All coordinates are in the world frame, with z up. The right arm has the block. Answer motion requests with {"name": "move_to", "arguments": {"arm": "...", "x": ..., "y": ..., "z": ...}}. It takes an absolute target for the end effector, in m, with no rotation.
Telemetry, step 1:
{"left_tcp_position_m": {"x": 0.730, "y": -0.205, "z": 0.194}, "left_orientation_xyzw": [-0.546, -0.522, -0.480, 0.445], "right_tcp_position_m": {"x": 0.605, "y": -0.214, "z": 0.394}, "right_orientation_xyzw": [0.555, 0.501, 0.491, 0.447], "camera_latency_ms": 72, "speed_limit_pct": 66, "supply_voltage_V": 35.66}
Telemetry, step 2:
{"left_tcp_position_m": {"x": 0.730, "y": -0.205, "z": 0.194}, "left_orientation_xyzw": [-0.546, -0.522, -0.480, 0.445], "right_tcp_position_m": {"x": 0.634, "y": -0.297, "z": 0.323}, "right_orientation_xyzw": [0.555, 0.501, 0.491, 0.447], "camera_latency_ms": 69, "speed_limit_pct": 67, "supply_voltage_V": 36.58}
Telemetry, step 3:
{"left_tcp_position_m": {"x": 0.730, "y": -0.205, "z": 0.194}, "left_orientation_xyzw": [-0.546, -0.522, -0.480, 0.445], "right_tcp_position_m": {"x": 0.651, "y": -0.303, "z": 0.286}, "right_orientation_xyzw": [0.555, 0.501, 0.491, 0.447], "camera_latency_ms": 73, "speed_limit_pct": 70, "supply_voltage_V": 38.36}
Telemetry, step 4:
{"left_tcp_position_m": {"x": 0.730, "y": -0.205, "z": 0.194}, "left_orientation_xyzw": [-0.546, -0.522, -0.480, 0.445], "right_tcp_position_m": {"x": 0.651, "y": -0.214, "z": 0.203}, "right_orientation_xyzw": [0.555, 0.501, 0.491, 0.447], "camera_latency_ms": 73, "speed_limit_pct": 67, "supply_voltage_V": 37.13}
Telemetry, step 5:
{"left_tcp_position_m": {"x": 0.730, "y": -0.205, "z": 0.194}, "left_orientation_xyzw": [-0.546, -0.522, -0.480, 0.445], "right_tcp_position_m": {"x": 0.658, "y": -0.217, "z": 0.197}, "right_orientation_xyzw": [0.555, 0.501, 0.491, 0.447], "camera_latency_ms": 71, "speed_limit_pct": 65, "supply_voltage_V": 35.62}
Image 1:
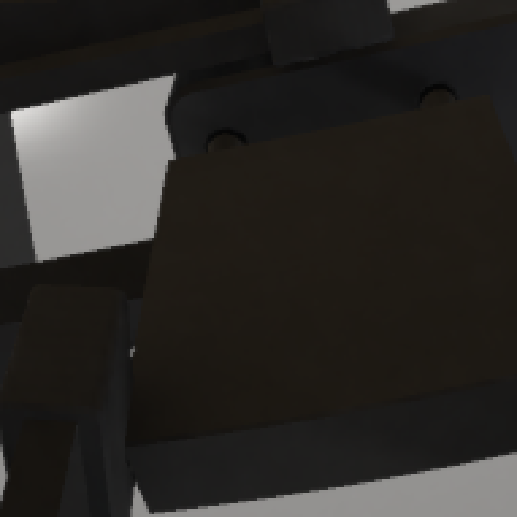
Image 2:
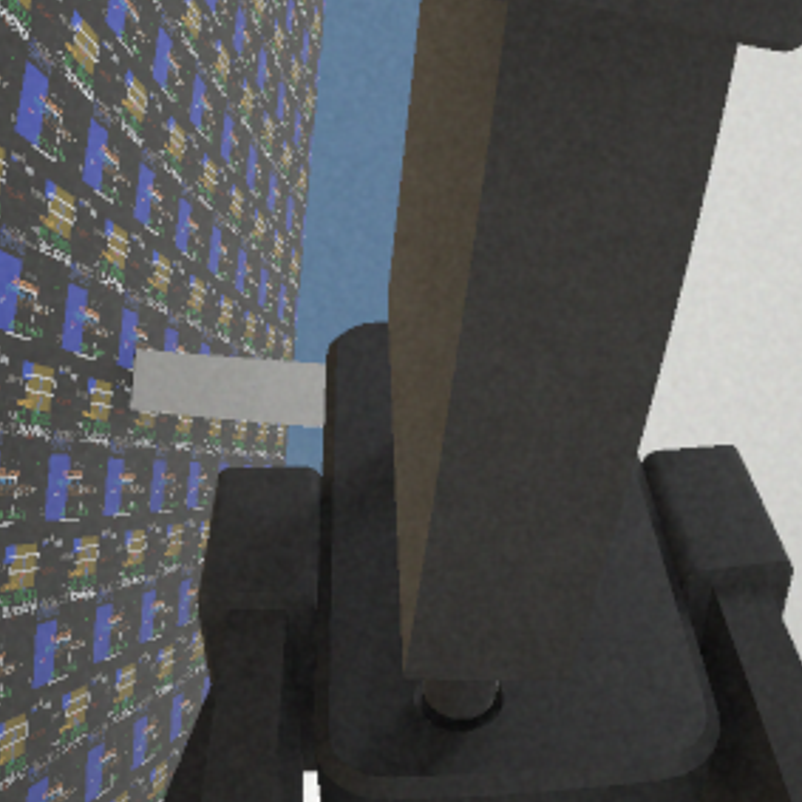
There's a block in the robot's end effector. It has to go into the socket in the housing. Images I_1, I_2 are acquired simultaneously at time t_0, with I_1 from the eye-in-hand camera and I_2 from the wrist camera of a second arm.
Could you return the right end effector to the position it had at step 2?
{"name": "move_to", "arguments": {"arm": "right", "x": 0.634, "y": -0.297, "z": 0.323}}
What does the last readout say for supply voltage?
35.62 V
